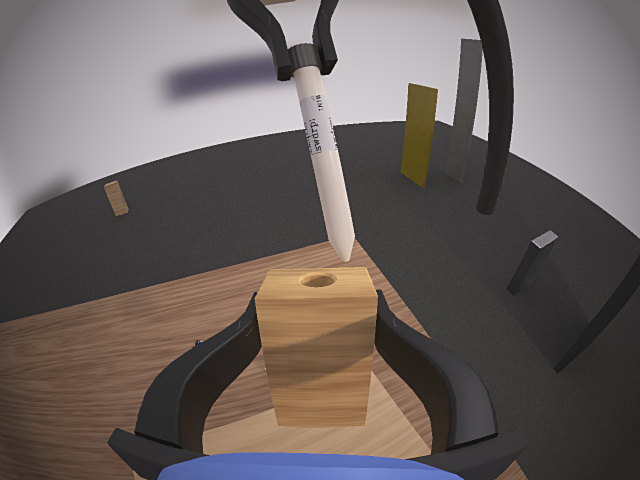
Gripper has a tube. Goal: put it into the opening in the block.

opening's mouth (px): [317, 279]
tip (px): [346, 260]
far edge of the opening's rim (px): [318, 272]
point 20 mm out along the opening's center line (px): [315, 231]
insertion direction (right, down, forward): [0.03, 0.96, 0.26]

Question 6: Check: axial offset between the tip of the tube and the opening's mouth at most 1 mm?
yes
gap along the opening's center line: 0.4 mm
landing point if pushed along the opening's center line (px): [346, 261]
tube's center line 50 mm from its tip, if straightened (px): [345, 154]

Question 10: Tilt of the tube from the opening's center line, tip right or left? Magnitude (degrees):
right, 10 deg

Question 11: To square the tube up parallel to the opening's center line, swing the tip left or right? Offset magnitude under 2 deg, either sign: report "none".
left

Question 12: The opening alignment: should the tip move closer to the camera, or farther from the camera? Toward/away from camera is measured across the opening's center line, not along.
closer

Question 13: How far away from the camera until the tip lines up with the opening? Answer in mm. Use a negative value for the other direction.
-20.7
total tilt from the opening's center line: 10 deg
